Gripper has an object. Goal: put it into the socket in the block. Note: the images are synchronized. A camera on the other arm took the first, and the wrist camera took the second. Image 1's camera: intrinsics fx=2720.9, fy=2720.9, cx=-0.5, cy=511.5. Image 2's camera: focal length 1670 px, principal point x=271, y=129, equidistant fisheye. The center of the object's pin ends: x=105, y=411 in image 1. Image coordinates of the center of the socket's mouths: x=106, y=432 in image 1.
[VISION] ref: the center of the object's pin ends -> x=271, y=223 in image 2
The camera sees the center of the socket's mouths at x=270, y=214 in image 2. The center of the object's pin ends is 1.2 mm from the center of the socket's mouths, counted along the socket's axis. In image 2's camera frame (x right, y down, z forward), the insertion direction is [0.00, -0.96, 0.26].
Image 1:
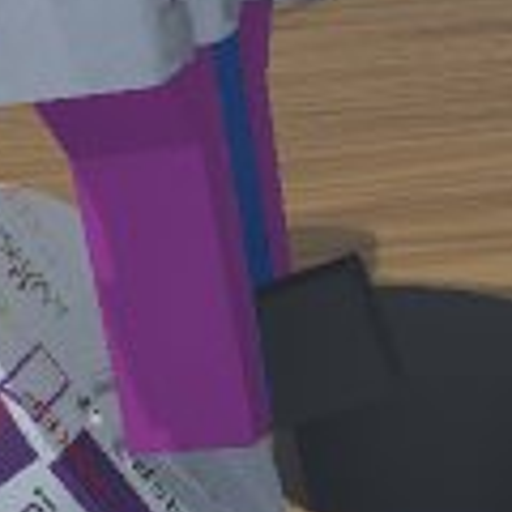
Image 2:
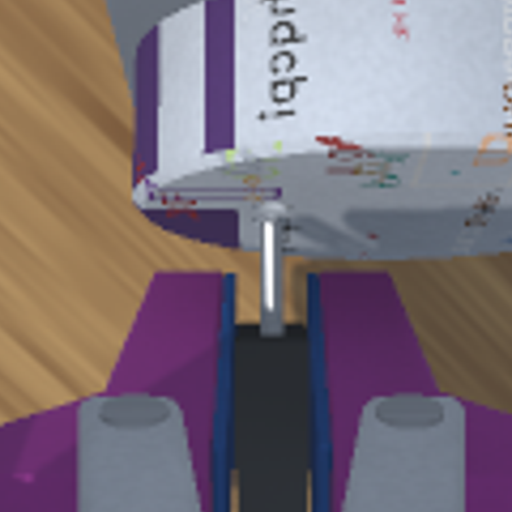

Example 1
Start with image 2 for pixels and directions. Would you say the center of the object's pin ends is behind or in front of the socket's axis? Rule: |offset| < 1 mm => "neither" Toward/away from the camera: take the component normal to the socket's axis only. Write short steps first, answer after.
Image 2: tip at x=271, y=223, socket at x=270, y=214
Image 1: tip at x=105, y=411, socket at x=106, y=432
Let g be the gap along the axis, d the offset away from image 2's camera, and s the offset to the right in image 2
s ≈ 0.0 mm
In image 2 it looks 0.8 mm out along the axis: 0.98 g + 0.22 d = 0.8
In image 1 it looks -1.5 mm across the axis (down is positive): 0.99 d - 0.11 s = -1.5
Solving: g = 1.2 mm, d = -1.5 mm
Answer: in front

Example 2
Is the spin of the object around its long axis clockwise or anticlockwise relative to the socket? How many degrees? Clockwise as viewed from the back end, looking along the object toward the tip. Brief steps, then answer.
Across its tip, its midline runs from x=260, y=223 to x=282, y=223
Matched to the socket, that would run from x=260, y=223 to x=282, y=223
So it's rolled about 0°
Answer: 0 deg

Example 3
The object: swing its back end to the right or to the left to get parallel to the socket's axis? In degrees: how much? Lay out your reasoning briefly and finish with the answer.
Tip at x=271, y=223
20 mm back along its center line: x=272, y=453
If it were straight, that would be at x=271, y=458
The difference has a component of 0.7 px to the right
At about 11.79 px/mm, that's 0.7 / 11.79 = 0.1 mm
Its back end leans asin(0.1 / 20) = 0° that way
Answer: 0 deg

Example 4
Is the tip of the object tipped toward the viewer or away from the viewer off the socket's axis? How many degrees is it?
toward, 17 deg

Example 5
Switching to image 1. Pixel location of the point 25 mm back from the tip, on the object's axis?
x=371, y=323

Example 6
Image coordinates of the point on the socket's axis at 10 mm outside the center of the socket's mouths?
x=192, y=369

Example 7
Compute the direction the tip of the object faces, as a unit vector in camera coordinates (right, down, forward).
[-0.87, 0.28, 0.40]

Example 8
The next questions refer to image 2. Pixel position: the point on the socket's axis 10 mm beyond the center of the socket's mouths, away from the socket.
x=271, y=328

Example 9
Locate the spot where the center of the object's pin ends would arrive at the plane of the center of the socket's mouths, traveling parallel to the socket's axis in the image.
x=271, y=210

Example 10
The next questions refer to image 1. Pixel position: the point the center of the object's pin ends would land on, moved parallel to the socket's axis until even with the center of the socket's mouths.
x=96, y=418
